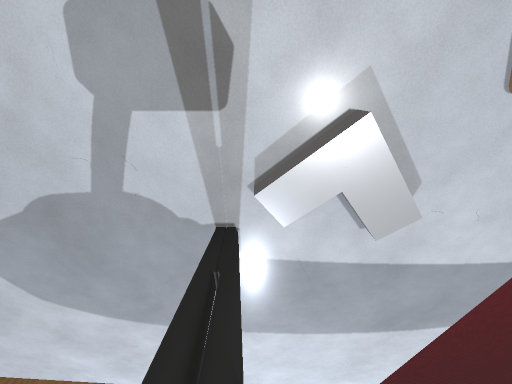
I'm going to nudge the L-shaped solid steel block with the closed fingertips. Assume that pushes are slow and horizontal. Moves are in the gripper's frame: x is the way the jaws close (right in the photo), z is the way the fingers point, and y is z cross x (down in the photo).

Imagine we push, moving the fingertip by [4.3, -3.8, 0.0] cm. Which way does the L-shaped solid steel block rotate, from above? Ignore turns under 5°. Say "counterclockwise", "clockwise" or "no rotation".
clockwise

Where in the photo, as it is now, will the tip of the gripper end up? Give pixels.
[293, 187]
